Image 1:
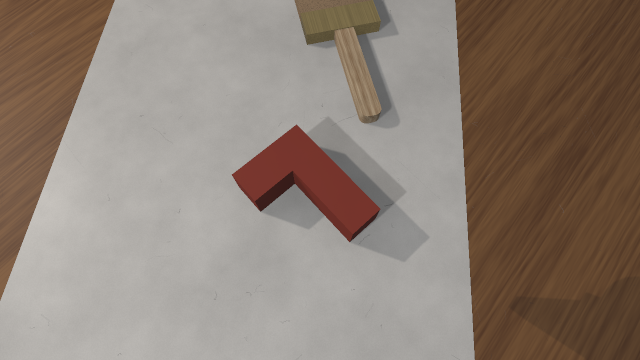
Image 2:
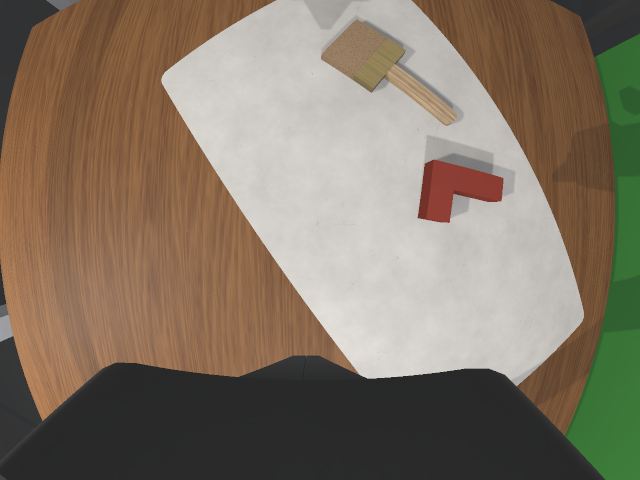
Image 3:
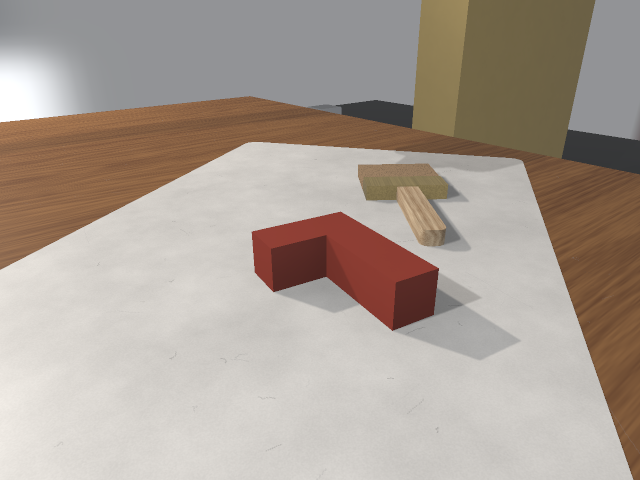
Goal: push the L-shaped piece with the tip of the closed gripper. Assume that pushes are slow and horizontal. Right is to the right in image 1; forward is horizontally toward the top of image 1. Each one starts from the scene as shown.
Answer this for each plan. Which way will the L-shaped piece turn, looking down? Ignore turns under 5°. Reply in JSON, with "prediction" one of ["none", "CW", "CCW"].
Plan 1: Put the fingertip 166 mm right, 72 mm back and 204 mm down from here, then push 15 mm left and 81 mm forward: {"prediction": "CW"}
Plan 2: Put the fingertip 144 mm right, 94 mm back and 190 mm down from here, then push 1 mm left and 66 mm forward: {"prediction": "CW"}
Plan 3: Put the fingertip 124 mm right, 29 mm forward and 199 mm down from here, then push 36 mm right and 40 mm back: {"prediction": "none"}
